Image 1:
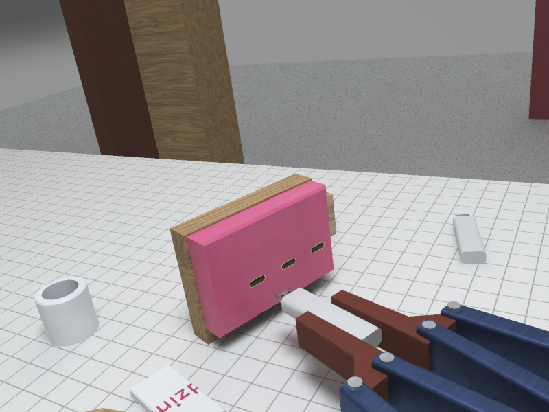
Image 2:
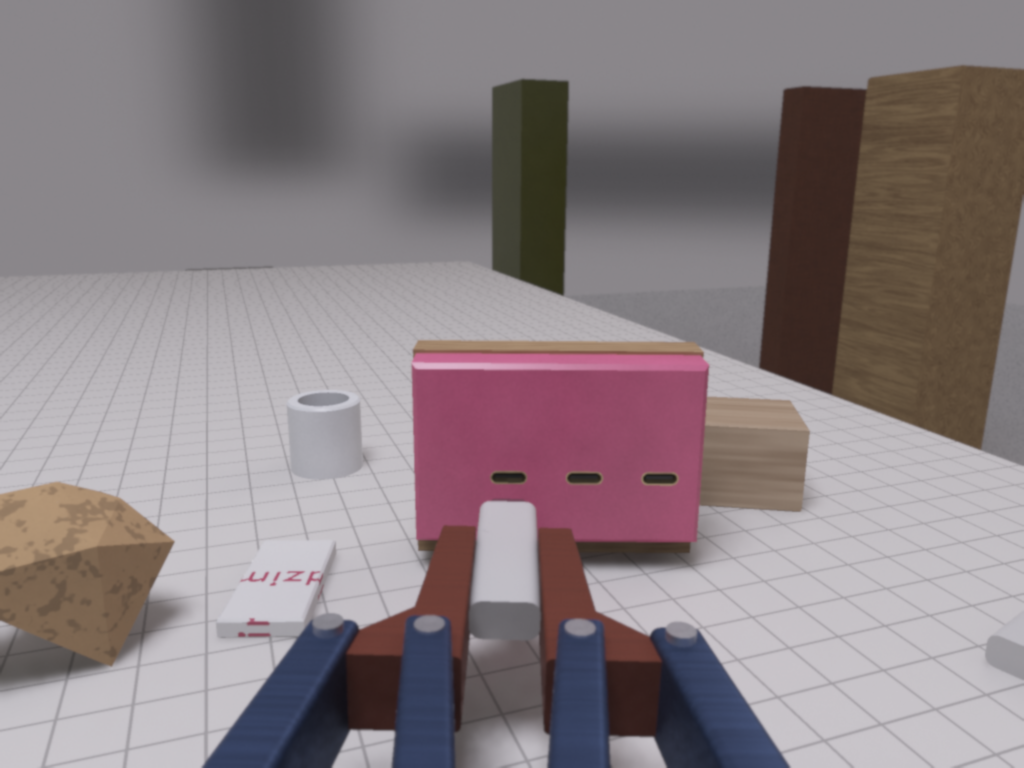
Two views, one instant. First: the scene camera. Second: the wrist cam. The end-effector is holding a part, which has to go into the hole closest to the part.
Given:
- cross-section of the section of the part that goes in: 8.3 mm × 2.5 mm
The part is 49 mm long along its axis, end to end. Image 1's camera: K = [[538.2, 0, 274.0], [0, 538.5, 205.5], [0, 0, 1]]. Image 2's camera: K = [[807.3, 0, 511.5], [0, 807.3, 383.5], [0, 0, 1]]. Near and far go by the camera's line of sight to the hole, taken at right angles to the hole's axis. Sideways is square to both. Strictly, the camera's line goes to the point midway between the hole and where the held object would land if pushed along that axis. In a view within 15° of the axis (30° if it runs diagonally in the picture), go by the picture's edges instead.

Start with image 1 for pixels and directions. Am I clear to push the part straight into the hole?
Yes. It's lined up and straight, so guide it straight in.

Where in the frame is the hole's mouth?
(257,281)

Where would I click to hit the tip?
(280,293)

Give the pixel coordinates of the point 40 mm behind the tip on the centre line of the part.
(351,332)

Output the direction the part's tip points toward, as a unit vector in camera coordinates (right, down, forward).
[-0.64, -0.24, 0.73]

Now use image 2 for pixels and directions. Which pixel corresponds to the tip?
(508,503)

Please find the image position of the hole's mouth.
(508,477)

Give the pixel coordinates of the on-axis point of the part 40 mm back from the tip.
(505,593)

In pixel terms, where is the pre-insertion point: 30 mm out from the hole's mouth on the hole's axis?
(507,529)

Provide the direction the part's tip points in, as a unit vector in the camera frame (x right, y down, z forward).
[0.01, -0.27, 0.96]

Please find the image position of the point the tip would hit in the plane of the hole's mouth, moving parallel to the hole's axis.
(508,477)

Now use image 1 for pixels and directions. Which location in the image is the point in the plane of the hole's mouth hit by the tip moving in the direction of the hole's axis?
(257,281)
